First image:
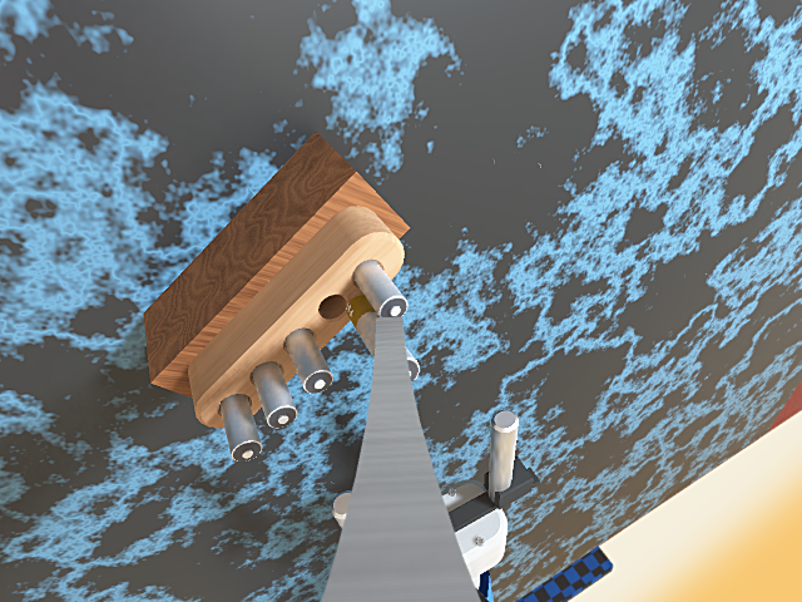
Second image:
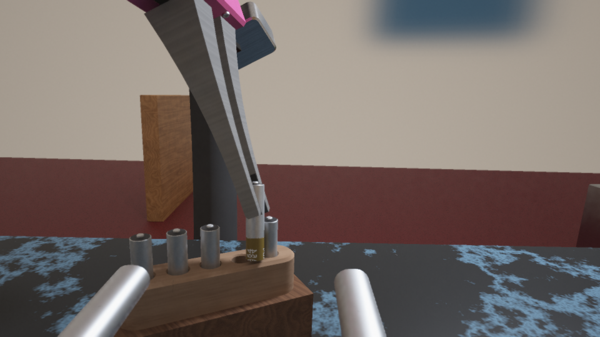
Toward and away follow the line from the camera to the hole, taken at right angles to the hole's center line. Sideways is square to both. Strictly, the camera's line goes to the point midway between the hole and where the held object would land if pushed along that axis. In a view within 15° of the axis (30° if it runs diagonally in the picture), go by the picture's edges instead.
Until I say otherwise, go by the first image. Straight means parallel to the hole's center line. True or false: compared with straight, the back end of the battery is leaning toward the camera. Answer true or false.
true
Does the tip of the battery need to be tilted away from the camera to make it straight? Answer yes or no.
no
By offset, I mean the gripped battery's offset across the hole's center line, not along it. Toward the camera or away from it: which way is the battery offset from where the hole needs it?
Away
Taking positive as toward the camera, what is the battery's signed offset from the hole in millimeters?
-5.0 mm
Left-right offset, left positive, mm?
-8.2 mm
